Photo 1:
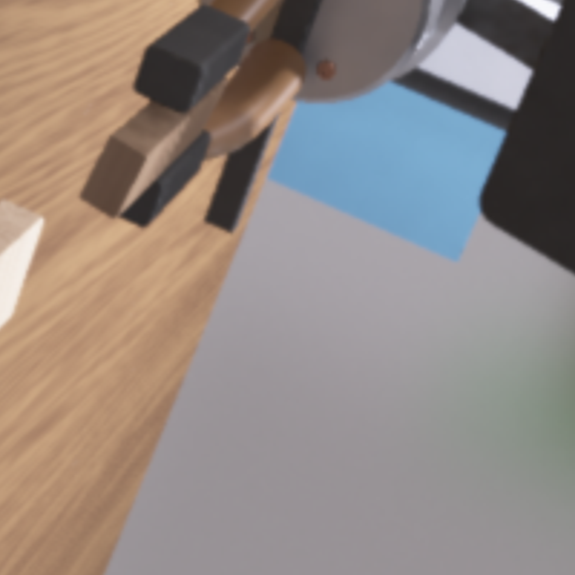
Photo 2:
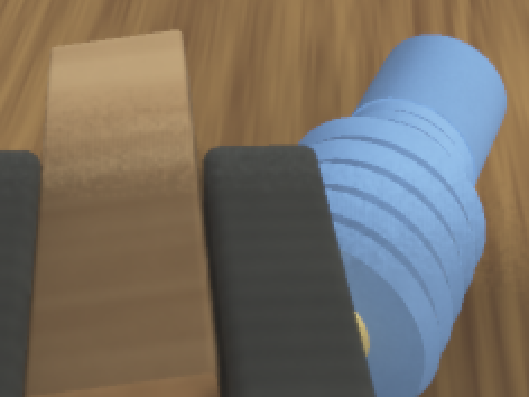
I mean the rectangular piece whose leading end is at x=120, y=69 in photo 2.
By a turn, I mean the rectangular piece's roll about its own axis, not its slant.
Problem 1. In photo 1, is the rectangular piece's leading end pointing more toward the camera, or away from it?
Toward

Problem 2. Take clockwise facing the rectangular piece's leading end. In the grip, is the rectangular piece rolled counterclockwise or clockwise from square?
Clockwise

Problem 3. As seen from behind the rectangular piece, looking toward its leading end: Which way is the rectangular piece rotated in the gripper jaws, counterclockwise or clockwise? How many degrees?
Counterclockwise, 7.9 degrees
